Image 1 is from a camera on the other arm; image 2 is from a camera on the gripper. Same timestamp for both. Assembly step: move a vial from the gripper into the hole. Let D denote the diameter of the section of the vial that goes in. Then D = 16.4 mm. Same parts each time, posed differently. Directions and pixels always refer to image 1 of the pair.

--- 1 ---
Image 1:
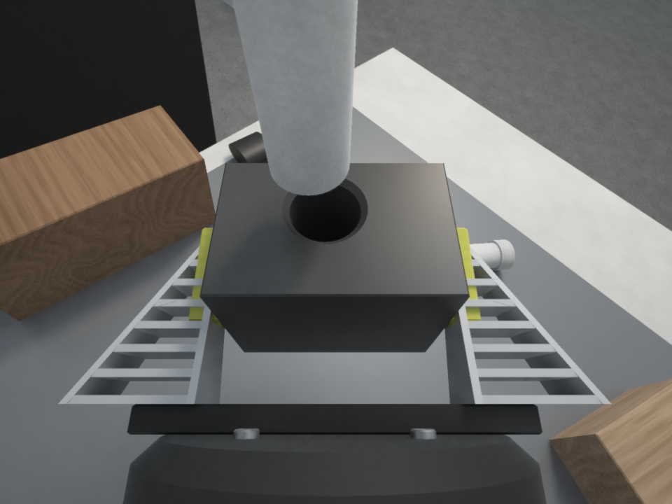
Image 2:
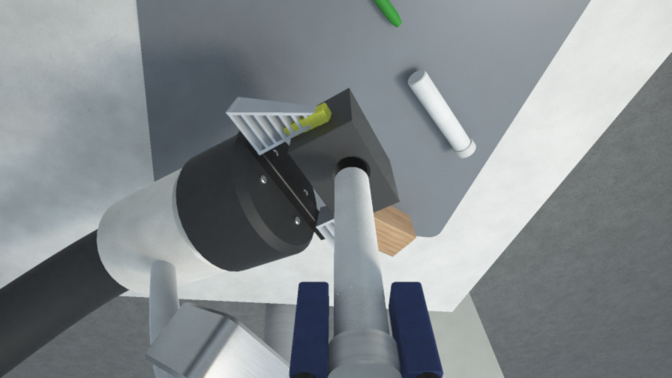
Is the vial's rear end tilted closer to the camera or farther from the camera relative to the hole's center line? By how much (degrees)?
0°

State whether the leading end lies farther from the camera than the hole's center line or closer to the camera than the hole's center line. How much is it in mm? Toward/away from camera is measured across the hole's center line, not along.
2 mm farther

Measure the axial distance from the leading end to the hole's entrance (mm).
12

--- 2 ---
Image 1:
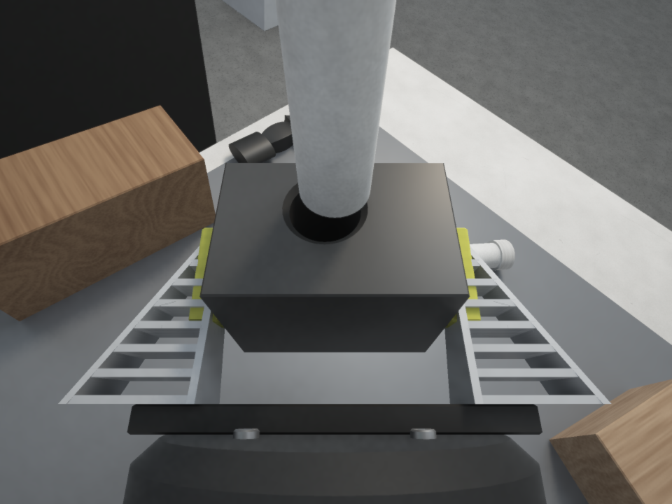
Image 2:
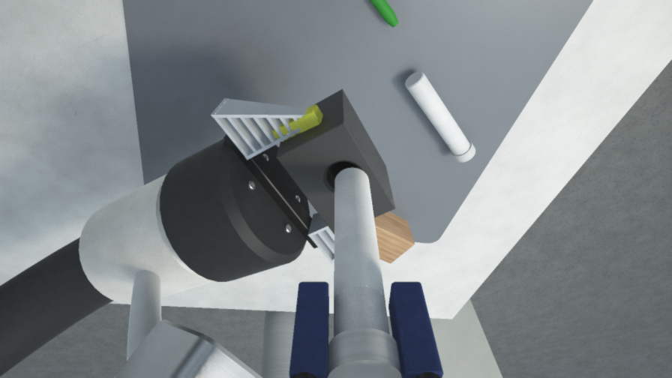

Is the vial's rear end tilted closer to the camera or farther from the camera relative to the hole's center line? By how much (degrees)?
0°

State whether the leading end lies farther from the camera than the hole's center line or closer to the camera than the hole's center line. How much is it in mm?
3 mm farther

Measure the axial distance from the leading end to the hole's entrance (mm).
2
